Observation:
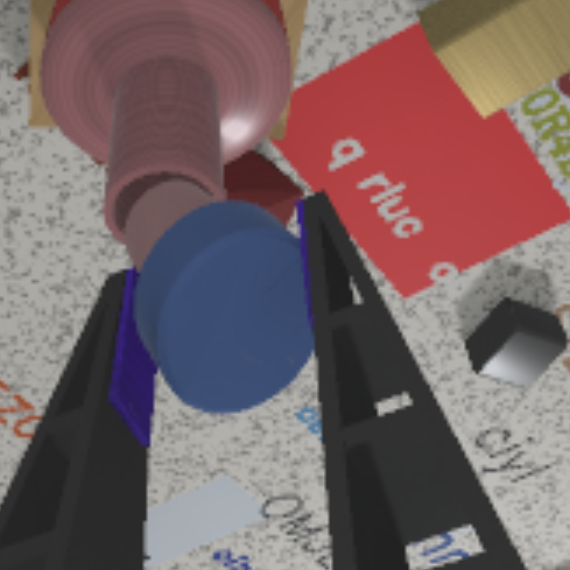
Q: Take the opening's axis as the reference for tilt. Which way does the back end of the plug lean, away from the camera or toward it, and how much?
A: Toward the camera, 22 degrees.
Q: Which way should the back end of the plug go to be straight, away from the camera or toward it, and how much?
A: Away from the camera, 22 degrees.
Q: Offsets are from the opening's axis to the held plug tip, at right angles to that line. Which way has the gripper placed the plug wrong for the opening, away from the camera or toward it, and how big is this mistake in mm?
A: Toward the camera, 7 mm.
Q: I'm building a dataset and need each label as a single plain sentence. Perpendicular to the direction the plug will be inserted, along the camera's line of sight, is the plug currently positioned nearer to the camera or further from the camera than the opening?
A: It is positioned nearer to the camera.
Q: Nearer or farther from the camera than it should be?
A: nearer
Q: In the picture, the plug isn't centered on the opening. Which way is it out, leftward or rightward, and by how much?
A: Rightward, 1 mm
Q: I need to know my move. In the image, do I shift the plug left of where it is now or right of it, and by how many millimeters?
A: Left of it, 1 mm
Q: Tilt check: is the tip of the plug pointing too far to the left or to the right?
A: left
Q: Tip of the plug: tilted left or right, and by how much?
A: Left by 20°
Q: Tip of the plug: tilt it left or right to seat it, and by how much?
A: Right by 20°
